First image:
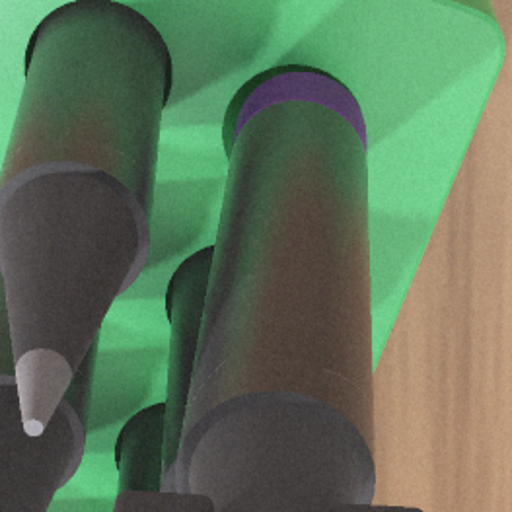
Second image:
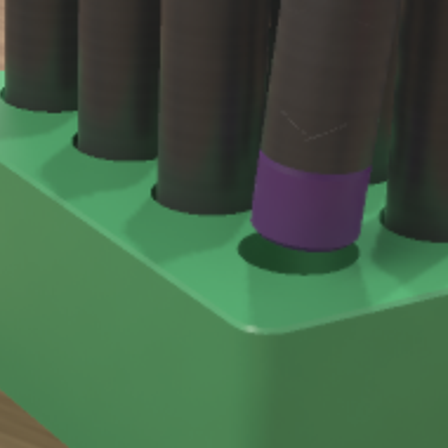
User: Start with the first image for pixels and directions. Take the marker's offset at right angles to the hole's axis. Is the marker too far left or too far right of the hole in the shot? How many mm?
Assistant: Right, 1 mm
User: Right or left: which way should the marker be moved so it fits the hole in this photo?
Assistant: left
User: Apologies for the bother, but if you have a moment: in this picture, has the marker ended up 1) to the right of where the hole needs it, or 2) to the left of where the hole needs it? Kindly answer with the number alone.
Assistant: 1
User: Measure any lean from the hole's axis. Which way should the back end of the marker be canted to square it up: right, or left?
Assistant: It should be canted right.
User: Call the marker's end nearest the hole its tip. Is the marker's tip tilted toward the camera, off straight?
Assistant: No.
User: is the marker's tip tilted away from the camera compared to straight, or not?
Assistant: yes
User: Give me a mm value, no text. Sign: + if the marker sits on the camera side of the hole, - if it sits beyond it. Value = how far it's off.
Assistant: 1
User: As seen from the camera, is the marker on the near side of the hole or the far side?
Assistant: near
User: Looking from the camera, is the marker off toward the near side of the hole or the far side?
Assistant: Near side
